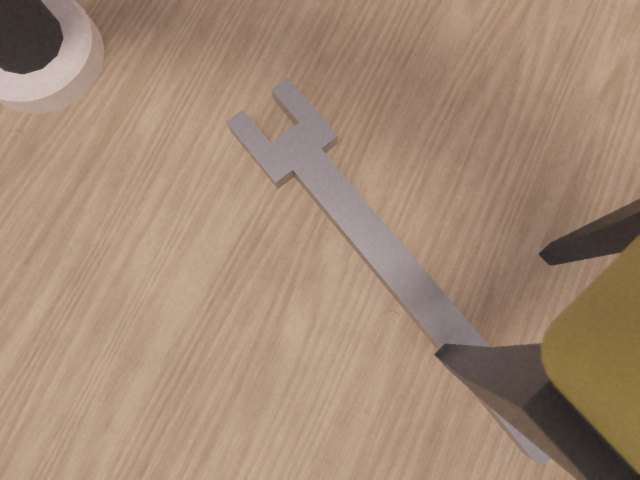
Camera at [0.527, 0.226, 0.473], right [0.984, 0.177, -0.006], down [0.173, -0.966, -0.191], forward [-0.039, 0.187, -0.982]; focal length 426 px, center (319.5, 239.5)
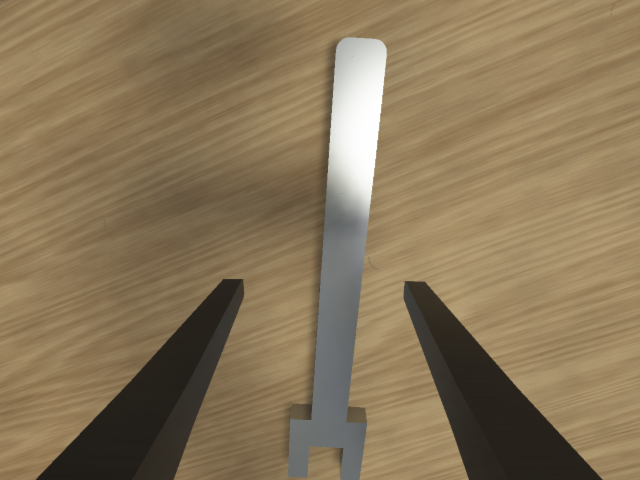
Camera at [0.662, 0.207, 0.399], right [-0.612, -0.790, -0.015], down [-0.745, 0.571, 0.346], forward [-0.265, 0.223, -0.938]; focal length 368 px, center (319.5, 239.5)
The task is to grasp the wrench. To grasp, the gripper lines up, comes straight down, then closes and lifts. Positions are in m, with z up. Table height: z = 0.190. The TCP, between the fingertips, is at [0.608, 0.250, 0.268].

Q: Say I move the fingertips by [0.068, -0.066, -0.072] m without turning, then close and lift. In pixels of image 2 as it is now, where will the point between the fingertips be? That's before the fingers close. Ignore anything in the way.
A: [347, 50]

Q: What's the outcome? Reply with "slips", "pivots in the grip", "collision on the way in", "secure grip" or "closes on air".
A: pivots in the grip

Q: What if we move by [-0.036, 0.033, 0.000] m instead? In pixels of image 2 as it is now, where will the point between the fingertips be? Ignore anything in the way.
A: [314, 384]

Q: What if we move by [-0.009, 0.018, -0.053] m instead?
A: [309, 272]
